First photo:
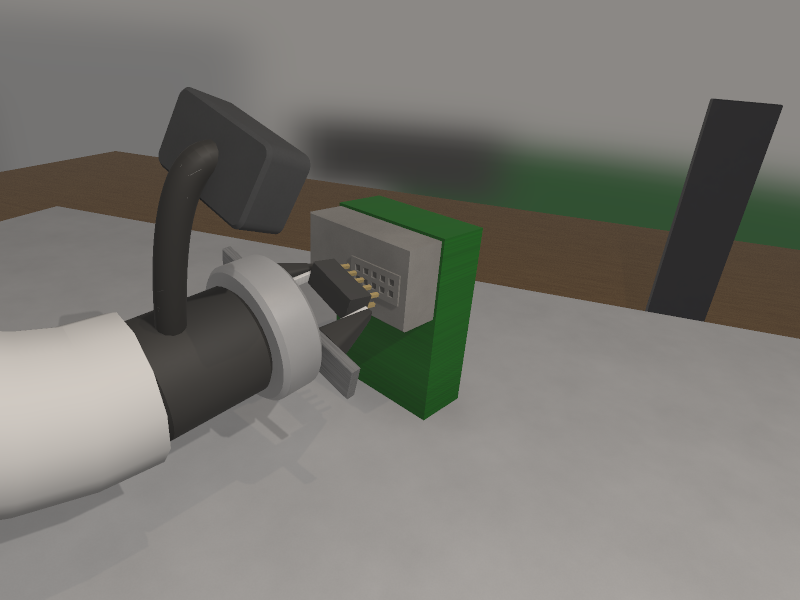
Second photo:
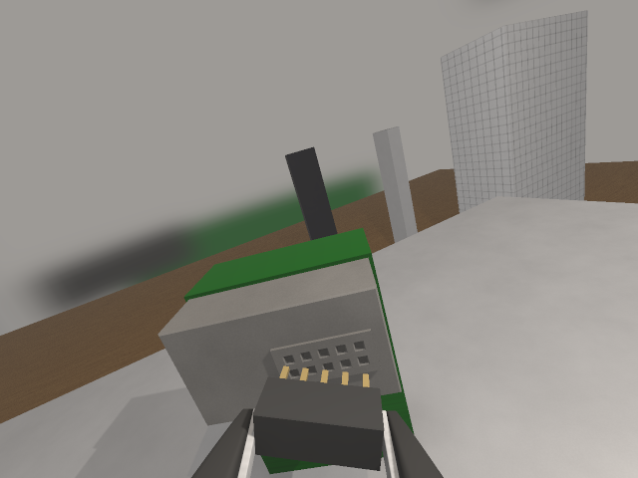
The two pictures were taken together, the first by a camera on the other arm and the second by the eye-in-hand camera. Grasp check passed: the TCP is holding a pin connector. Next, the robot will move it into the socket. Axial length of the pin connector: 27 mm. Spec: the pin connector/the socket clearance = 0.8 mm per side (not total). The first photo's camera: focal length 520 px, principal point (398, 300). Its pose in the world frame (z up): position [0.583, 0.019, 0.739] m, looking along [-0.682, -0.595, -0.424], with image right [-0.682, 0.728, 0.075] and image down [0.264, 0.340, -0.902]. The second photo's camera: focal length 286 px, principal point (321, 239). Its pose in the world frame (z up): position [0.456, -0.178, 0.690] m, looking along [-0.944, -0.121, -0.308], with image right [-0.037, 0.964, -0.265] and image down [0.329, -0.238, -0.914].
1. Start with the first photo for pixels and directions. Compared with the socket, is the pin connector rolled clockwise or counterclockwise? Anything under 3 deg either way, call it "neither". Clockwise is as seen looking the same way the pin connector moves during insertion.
Clockwise
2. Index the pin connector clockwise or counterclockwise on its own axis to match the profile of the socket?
Counterclockwise
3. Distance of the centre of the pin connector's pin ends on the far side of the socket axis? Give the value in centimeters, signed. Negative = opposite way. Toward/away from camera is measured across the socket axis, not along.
0.00
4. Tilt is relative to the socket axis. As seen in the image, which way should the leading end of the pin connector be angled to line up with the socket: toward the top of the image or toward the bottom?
top
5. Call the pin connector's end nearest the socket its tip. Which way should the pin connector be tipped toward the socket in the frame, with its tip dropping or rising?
rising
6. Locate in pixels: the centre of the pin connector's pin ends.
(361, 284)
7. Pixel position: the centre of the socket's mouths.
(373, 280)
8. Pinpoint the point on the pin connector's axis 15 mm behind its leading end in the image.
(343, 288)
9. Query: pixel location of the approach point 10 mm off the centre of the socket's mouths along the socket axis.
(362, 284)
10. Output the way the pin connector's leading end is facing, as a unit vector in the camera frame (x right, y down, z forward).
[0.72, -0.17, 0.68]
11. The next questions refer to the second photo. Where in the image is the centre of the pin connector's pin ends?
(325, 380)
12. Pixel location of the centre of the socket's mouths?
(325, 360)
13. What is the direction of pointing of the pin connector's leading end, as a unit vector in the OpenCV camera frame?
[0.12, -0.27, 0.96]
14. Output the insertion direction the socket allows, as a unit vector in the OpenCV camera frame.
[0.04, -0.33, 0.94]
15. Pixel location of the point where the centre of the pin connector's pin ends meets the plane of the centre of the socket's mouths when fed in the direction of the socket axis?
(325, 360)
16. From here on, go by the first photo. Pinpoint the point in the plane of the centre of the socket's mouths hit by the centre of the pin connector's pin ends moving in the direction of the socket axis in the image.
(373, 280)
